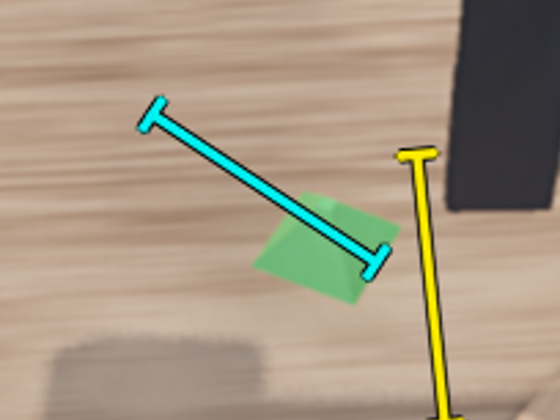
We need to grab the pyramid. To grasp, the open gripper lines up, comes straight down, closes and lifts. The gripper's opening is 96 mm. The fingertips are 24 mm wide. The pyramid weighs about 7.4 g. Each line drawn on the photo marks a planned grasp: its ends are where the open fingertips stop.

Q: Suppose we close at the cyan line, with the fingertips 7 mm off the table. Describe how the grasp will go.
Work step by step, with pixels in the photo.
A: Open fingertips: [152, 114] and [376, 262]
Way in: clear.
The fingers overlap it by 11 mm from their tips.
They meet a corner or a slope.
That's too steep for friction to hold.
Answer: It slips out of the fingers as they lift.
